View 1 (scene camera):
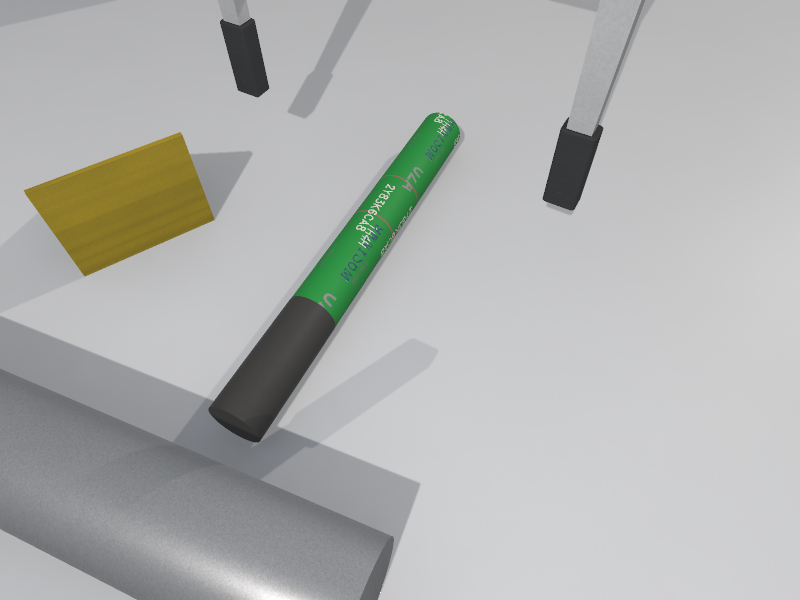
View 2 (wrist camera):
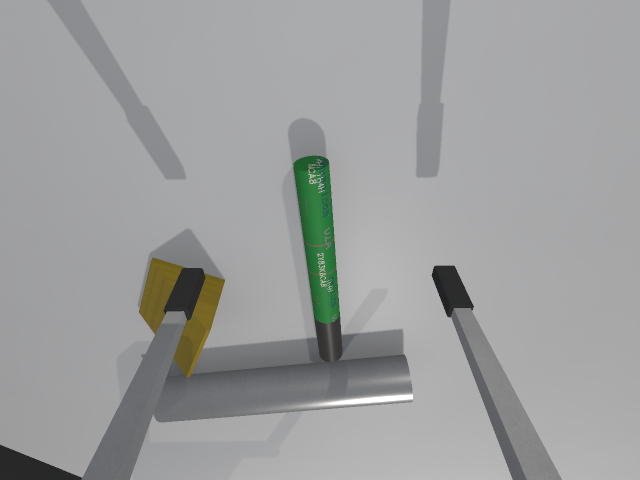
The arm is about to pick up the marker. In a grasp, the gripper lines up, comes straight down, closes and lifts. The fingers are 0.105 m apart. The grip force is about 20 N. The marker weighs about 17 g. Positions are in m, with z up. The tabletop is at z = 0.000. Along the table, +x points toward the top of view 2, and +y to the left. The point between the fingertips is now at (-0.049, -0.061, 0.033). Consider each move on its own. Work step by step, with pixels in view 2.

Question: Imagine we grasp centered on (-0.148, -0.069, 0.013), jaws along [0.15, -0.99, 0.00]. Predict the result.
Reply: Open fingertips: (254, 367) and (408, 352)
Their height above the table: 0.013 m
Way in: clear.
The fingers overlap it by 0.003 m from their tips.
They meet a corner or a slope.
That's too steep for friction to hold.
Answer: It slips out of the fingers as they lift.

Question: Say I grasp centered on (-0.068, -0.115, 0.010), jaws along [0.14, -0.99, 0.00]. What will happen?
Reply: Open fingertips: (322, 277) and (517, 256)
Their height above the table: 0.010 m
Way in: a finger hits the marker at (322, 288).
Answer: A finger hits the marker on the way in.
